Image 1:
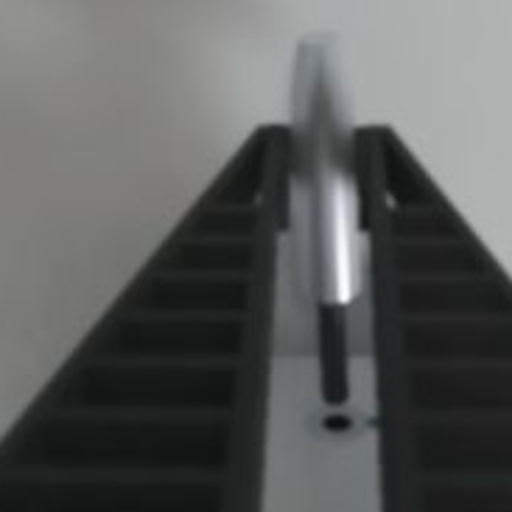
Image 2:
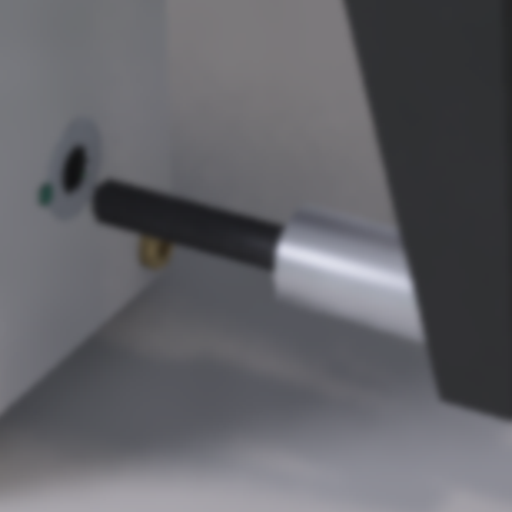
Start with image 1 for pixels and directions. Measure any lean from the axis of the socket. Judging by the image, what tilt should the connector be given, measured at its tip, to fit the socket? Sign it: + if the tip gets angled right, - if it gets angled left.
-2°
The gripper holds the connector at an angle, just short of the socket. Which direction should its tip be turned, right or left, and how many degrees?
Left, 2 degrees
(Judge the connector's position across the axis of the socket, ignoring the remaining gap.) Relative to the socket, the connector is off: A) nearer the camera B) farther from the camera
B
